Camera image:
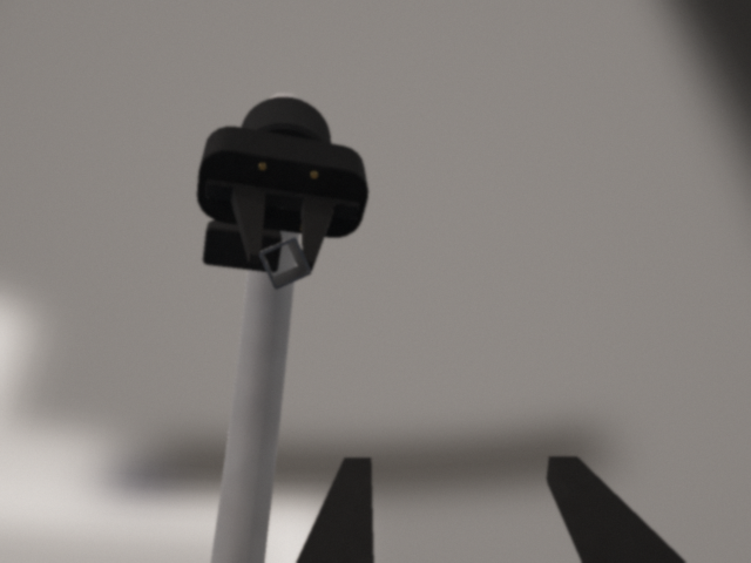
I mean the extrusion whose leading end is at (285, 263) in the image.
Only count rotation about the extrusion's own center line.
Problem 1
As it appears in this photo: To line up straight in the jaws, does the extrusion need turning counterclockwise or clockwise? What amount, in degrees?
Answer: 32° clockwise
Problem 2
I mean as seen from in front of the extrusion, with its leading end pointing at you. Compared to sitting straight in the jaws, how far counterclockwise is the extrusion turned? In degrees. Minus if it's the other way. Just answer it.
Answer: 32
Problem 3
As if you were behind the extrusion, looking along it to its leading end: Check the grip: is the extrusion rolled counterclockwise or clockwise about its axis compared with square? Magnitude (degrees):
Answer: 32° clockwise
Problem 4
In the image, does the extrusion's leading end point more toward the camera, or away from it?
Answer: toward
